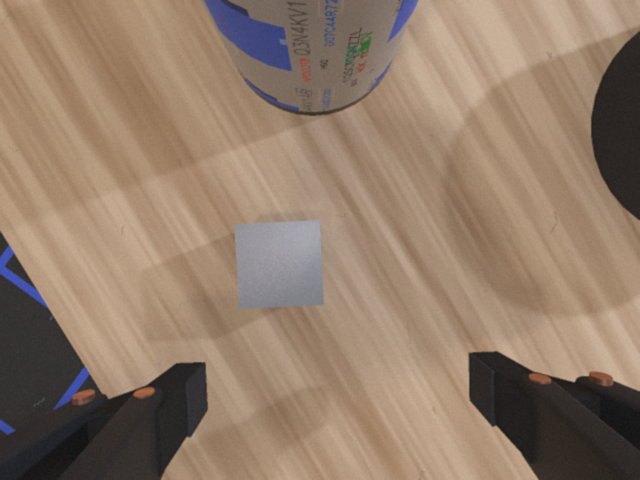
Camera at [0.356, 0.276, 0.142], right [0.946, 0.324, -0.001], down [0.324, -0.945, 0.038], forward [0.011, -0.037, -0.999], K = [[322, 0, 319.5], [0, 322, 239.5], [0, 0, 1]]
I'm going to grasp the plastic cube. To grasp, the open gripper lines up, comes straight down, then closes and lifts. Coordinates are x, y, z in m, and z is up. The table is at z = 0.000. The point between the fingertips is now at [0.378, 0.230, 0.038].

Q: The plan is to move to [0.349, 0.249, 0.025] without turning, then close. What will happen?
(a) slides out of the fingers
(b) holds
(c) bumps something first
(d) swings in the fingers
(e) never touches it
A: b

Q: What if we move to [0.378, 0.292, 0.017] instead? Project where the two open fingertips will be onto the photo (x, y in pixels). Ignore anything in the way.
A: [275, 210] and [498, 202]

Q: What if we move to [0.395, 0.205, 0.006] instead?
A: [253, 416] and [453, 409]

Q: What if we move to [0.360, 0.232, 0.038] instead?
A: [157, 362] and [419, 352]

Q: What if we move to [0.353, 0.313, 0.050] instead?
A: [200, 102] and [507, 90]

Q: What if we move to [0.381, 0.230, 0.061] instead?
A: [186, 434] and [522, 422]

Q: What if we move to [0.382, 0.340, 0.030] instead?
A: [328, 79] and [579, 70]
